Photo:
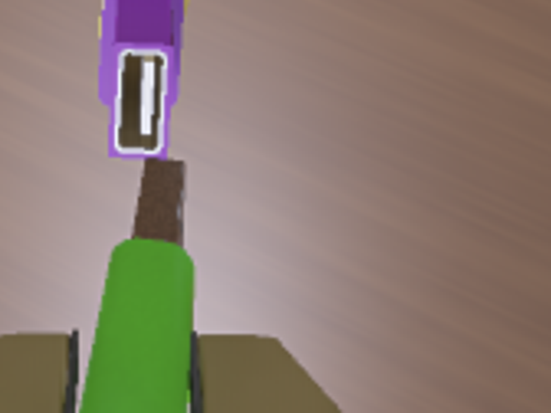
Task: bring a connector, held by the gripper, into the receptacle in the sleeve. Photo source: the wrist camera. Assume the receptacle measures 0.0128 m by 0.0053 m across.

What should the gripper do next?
Swing the connector's rear end 7 degrees to the right, pivoting on its tip. Shift the connector 2.6 mm to the left and 2.1 mm nearer to the camera. Then guide it straight in.

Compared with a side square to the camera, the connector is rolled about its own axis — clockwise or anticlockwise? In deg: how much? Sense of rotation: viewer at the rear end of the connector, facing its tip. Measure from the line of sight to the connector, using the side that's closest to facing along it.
Anticlockwise, 5 degrees

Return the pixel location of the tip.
x=163, y=209

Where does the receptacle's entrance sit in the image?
x=140, y=101

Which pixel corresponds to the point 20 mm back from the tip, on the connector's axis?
x=140, y=390

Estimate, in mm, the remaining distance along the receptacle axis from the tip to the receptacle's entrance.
15.6 mm

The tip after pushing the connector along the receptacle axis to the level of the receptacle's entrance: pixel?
x=160, y=116
